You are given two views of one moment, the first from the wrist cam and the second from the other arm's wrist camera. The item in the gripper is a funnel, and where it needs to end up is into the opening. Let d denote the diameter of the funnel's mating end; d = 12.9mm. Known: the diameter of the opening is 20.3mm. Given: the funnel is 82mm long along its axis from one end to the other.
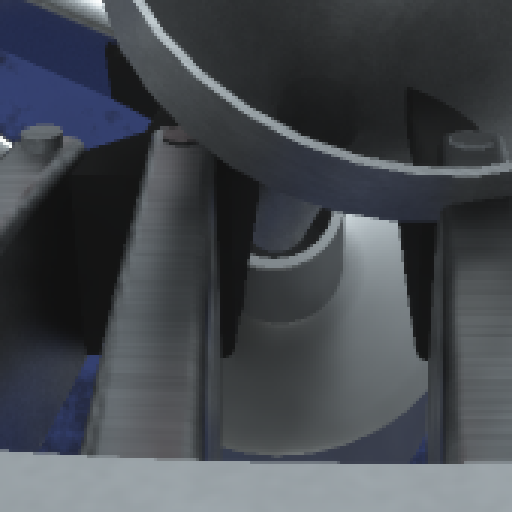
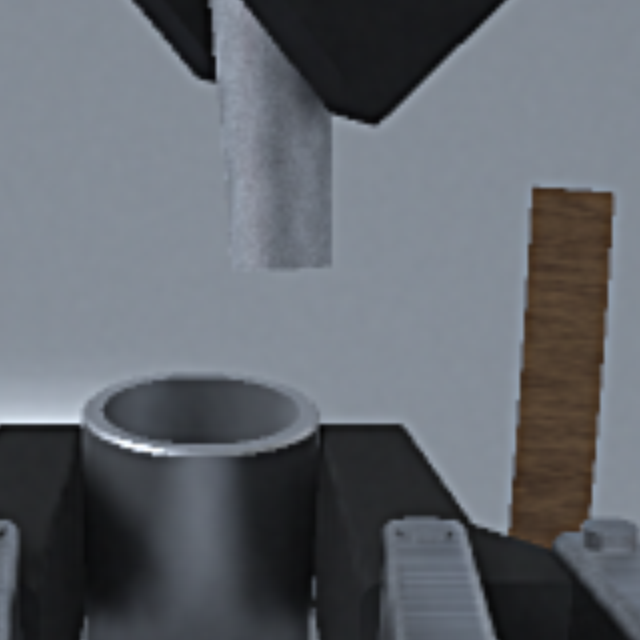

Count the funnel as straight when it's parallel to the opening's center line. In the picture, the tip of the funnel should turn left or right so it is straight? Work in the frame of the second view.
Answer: left
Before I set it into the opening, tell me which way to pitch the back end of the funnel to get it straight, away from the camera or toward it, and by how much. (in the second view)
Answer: Toward the camera by 11°
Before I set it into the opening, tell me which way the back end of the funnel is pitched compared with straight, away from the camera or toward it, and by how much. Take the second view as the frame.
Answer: Away from the camera by 11°
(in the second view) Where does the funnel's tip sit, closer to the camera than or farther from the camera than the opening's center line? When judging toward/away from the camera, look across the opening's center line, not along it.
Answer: farther
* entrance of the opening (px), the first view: [275, 204]
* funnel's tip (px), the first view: [274, 221]
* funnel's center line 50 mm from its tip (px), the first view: [341, 62]
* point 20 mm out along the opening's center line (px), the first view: [270, 149]
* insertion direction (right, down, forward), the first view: [-0.01, 0.48, 0.88]
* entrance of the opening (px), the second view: [201, 408]
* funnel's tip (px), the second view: [282, 266]
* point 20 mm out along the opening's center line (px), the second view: [203, 218]
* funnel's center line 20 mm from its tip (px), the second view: [274, 72]
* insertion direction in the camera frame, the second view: [-0.01, 0.91, 0.41]
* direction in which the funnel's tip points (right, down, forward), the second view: [0.05, 0.97, 0.23]
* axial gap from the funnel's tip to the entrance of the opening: 13.9 mm
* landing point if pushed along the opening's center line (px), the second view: [278, 393]
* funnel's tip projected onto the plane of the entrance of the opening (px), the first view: [277, 255]
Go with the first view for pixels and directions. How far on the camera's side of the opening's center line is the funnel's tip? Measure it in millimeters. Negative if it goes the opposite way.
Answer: 9.6
